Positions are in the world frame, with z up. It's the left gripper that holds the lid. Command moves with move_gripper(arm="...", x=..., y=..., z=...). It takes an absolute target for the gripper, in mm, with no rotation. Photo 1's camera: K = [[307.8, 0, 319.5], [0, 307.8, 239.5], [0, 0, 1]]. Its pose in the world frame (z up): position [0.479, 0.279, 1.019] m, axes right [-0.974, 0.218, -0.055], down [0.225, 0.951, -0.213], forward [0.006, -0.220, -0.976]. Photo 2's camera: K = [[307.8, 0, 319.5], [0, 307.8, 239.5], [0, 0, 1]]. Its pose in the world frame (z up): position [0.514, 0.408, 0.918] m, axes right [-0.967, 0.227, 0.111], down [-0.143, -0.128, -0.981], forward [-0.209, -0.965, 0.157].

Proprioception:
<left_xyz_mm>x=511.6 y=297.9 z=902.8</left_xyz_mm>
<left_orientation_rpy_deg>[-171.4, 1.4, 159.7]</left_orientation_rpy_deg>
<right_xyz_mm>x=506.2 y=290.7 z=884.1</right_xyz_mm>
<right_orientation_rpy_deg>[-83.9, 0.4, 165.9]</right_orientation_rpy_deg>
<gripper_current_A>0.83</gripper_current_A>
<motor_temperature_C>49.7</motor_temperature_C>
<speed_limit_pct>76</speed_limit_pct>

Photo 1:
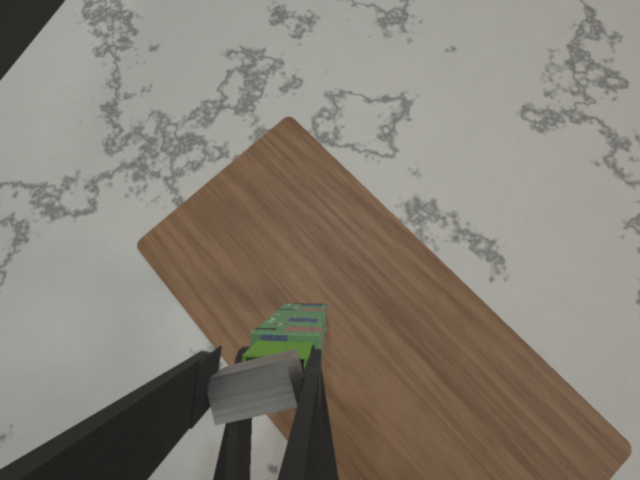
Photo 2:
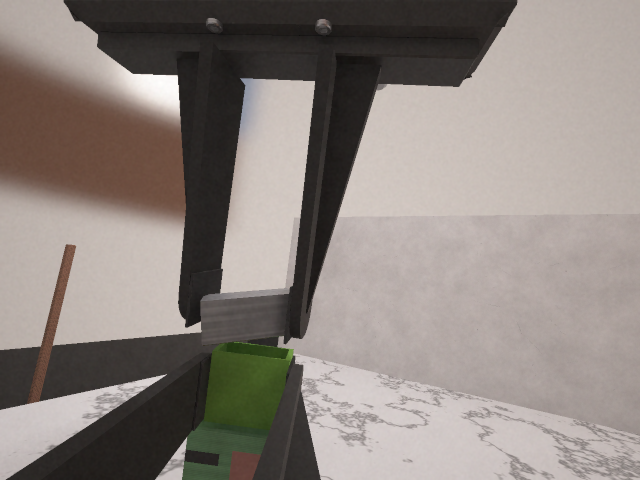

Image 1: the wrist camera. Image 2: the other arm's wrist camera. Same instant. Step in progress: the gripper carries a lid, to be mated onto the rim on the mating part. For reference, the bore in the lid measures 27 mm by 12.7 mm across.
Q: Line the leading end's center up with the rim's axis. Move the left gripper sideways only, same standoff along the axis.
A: move_gripper(arm="left", x=509.2, y=297.9, z=902.9)
